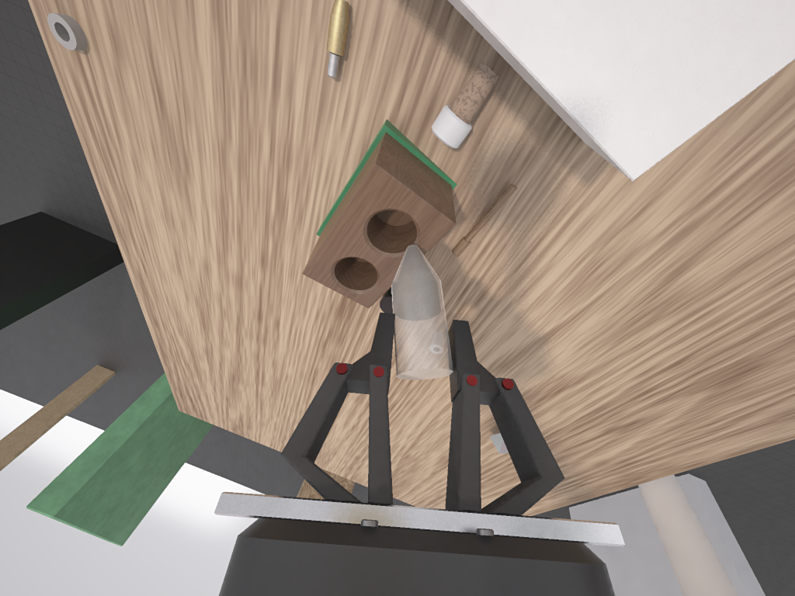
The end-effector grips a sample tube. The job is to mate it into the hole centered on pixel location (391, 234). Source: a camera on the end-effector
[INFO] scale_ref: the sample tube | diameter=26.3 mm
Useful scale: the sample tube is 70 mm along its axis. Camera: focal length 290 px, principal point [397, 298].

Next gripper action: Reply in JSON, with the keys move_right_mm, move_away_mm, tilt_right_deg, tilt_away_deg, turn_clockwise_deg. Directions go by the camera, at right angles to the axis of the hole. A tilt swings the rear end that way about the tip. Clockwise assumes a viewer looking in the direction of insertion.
{"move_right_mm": -12.5, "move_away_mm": -6.4, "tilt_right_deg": -9, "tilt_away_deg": -18, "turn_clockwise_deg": 0}
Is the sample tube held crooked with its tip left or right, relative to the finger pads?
Left
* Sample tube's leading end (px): [412, 248]
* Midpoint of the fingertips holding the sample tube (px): [422, 324]
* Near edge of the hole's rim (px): [393, 211]
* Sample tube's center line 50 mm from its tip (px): [420, 332]
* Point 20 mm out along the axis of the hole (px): [387, 257]
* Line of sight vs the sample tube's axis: 55°
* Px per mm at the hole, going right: 1.8
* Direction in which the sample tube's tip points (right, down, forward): [-0.06, -0.90, 0.43]
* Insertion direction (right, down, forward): [0.08, -0.71, 0.70]
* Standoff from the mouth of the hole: 1.3 mm
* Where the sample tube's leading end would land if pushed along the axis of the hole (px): [412, 246]
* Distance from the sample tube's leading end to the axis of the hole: 14.1 mm
